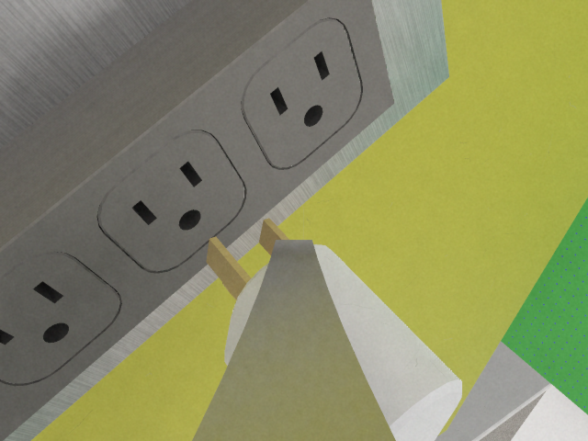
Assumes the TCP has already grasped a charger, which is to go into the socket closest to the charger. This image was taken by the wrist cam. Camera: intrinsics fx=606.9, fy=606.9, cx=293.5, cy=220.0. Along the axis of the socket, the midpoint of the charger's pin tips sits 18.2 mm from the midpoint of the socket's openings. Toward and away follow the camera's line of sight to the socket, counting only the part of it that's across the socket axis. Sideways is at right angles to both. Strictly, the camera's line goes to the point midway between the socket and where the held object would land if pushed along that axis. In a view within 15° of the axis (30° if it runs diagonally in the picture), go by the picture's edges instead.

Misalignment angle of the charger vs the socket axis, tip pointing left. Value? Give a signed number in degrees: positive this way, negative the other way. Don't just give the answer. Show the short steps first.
Tip at x=234, y=256
10 mm back along its center line: x=261, y=288
If it were straight, that would be at x=261, y=287
The difference has a component of 1.6 px left
At about 5.12 px/mm, that's 1.6 / 5.12 = 0.3 mm
Its rear end leans asin(0.3 / 10) = 2° that way, so its tip points right
Answer: -2
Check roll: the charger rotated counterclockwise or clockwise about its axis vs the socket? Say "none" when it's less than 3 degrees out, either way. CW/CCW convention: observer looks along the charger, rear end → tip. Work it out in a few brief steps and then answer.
Across its tip, its midline runs from x=204, y=267 to x=262, y=246
Matched to the socket, that would run from x=207, y=278 to x=260, y=234
So it's rolled about 32° clockwise
Answer: clockwise
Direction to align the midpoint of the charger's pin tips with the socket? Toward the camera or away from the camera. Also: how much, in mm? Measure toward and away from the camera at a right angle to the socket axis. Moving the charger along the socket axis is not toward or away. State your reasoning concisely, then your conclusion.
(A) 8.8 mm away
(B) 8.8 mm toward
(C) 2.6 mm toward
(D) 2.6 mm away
Tip at x=234, y=256, socket at x=178, y=206
Gap along the axis ≈ 18.2 mm
Pushed straight in, it lands at x=189, y=207
Its miss has a component of 7.9 px away from the camera
Scale that way ≈ 3.08 px/mm
Offset = 7.9 / 3.08 = 2.6 mm
Answer: C
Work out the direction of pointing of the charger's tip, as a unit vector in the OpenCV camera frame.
[-0.59, -0.60, 0.53]
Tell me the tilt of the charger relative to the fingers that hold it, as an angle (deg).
36
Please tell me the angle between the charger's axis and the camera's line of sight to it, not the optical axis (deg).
57
